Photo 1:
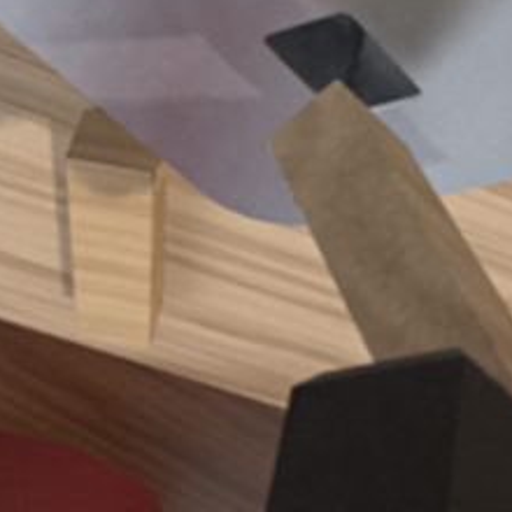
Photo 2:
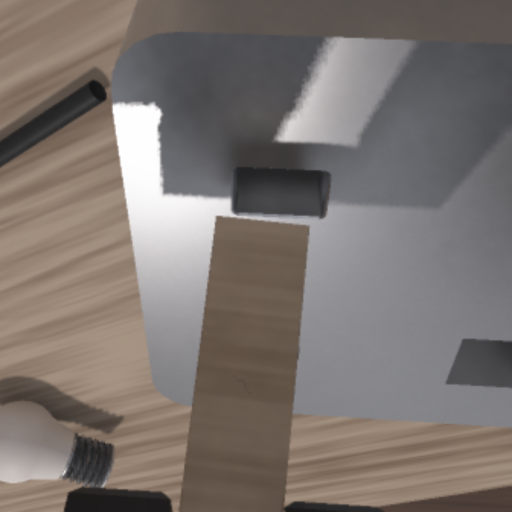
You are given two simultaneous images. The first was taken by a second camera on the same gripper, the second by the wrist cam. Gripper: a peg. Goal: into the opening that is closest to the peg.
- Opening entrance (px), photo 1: [344, 68]
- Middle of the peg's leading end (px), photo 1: [338, 143]
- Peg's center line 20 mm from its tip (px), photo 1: [423, 295]
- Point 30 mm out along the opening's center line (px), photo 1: [275, 377]
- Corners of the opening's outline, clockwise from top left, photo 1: [262, 38], [346, 12], [423, 96], [342, 118]
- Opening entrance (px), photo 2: [279, 193]
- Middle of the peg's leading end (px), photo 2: [263, 225]
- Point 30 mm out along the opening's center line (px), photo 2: [275, 377]
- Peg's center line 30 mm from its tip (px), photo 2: [238, 453]
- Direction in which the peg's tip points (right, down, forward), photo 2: [0.12, -0.96, 0.25]
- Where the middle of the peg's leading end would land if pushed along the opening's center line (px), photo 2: [264, 190]
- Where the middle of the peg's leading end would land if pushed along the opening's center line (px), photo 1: [351, 82]

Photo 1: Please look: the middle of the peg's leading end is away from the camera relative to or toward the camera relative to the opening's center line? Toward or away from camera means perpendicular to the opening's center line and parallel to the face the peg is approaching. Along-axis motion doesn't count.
Away

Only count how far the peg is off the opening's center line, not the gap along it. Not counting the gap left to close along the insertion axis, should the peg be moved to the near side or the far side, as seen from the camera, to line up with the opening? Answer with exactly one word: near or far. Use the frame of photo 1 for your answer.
near

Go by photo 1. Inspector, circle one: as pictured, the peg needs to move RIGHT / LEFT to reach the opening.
Left

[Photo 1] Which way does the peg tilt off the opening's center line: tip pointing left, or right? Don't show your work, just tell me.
Left

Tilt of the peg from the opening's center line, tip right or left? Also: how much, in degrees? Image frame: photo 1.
Left, 28°

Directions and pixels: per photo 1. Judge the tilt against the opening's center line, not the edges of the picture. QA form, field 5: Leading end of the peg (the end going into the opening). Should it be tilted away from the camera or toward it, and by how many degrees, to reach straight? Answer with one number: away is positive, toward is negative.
-21°
